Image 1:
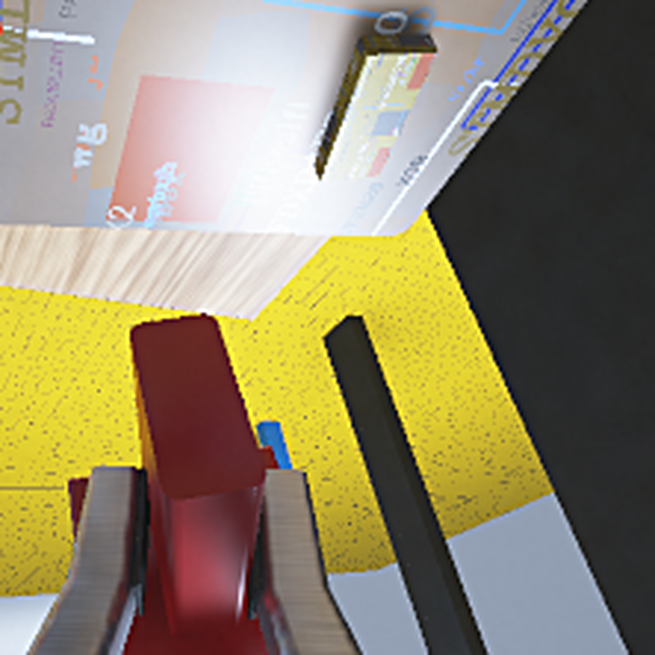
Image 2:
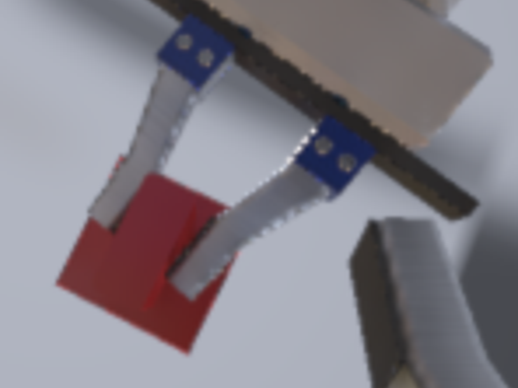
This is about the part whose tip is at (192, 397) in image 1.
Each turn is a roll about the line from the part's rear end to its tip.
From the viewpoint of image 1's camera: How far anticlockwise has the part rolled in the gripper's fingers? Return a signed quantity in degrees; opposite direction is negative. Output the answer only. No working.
13
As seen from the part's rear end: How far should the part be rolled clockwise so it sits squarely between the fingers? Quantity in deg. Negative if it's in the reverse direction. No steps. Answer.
-13
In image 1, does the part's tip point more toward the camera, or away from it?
Toward
